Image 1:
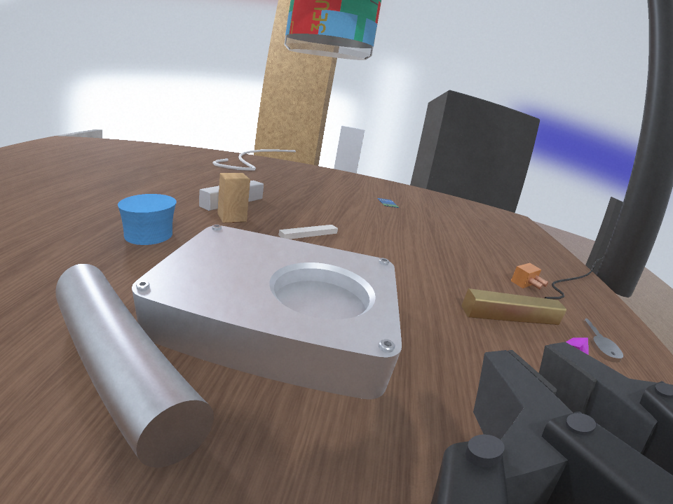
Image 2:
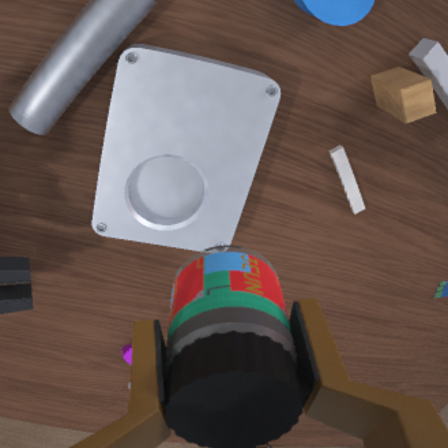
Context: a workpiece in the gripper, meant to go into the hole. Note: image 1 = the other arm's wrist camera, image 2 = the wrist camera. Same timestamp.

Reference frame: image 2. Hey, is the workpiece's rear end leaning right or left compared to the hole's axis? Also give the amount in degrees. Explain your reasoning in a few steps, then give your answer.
Leading end at (225, 287)
30 mm back along its center line: (230, 356)
If it were straight, that would be at (242, 358)
The difference has a component of 11.3 px left
At about 3.77 px/mm, that's 11.3 / 3.77 = 3.0 mm
Its rear end leans asin(3.0 / 30) = 6° that way, so its leading end points right
Answer: Left, 6°
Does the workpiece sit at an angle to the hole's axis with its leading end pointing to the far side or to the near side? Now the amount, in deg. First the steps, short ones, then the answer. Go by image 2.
If it were straight, the workpiece would be seen about 41° from end-on
It's seen about 37° from end-on
Its rear end leans 41 - 37 = 4° to the near side, so its leading end points to the far side
Answer: Far side, 4°
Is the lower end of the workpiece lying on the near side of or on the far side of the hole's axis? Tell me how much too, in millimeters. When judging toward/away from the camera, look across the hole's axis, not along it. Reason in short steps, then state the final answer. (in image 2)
Image 2: leading end at (225, 287), hole at (166, 194)
Image 1: leading end at (327, 54), hole at (323, 287)
Let g be the gap along the axis, d the offset away from image 2's camera, and s the offset to the right in image 2
s ≈ 17.8 mm
In image 2 it looks 30.6 mm out along the axis: 0.44 g + 0.89 d - 0.08 s = 30.6
In image 1 it looks 86.2 mm out along the axis: 0.86 g + 0.15 d + 0.48 s = 86.2
Solving: g = 92.0 mm, d = -9.5 mm
Answer: Near side, 9.5 mm
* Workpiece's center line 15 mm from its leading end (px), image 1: (333, 18)
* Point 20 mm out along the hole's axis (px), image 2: (167, 212)
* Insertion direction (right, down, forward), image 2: [-0.08, -0.58, 0.81]
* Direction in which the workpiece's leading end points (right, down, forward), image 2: [0.03, -0.55, 0.83]
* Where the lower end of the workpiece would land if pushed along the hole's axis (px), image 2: (198, 172)
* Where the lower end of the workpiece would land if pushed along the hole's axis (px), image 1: (294, 266)
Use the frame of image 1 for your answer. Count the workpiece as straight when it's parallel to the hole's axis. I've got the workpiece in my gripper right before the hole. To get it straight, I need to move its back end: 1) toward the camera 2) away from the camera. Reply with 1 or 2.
2
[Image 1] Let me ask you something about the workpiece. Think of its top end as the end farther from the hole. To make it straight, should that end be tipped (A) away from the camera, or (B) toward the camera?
A
